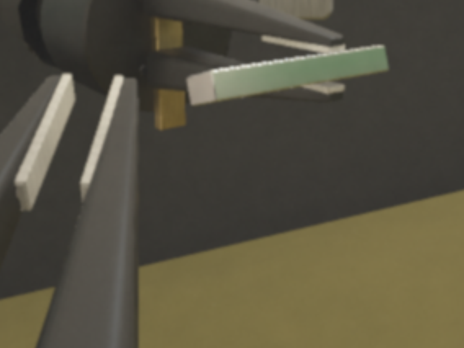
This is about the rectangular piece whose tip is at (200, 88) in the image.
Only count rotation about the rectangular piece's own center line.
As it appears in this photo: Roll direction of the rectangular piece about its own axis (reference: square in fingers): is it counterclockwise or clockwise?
Counterclockwise
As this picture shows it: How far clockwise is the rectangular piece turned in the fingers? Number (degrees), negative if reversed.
-17
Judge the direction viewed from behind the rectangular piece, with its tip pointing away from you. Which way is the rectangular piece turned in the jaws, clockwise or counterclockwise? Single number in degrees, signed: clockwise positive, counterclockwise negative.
17
